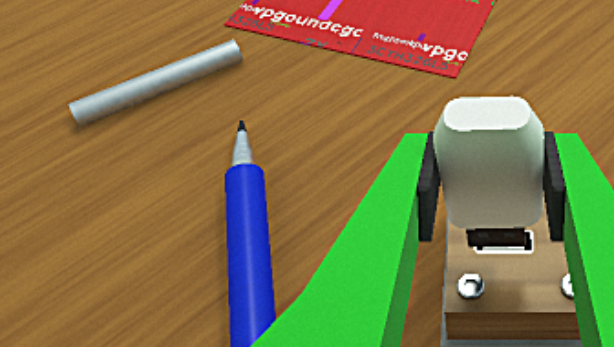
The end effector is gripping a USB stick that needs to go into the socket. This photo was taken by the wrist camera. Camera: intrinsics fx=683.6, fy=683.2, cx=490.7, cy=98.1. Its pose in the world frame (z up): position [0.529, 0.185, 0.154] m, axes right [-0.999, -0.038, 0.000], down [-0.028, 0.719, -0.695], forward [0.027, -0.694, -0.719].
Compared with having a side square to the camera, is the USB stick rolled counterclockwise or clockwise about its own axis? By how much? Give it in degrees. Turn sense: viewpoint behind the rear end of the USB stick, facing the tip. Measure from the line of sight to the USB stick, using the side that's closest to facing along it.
4 degrees clockwise
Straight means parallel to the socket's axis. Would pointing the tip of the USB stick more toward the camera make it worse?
No
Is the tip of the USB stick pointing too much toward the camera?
No
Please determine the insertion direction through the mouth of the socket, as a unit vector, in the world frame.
[0.00, 0.00, -1.00]
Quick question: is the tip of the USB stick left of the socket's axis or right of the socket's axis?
Left
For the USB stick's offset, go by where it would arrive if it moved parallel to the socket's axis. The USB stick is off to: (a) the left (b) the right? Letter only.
a
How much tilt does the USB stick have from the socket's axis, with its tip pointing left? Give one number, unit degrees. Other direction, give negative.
-3
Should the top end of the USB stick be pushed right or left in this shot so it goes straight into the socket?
Right.
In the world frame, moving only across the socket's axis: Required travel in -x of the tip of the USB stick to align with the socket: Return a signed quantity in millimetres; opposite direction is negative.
+1.4
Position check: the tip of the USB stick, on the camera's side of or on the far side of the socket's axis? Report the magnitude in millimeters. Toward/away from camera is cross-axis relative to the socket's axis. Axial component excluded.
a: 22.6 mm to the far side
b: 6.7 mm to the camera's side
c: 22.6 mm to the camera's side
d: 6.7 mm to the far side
b
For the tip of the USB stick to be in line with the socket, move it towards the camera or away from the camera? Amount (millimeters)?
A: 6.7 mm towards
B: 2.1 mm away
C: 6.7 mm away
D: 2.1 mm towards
C
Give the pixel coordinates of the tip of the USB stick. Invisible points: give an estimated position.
(497, 238)
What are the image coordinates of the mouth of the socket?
(503, 241)
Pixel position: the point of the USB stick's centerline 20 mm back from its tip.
(492, 187)
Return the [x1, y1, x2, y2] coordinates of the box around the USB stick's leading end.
[468, 227, 526, 248]
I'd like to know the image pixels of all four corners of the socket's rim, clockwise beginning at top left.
(476, 231), (530, 231), (531, 251), (476, 251)
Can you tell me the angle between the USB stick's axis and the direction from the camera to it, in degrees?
27
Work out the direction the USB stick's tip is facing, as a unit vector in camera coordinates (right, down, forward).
[0.05, 0.63, 0.78]
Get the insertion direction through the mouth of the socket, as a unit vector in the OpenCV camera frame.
[0.00, 0.69, 0.72]
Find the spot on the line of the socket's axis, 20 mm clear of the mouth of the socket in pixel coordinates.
(505, 188)
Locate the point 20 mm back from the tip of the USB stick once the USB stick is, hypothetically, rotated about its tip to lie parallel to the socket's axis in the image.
(497, 180)
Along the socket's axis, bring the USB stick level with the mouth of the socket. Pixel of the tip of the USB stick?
(496, 266)
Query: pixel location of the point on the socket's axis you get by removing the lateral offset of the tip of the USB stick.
(504, 211)
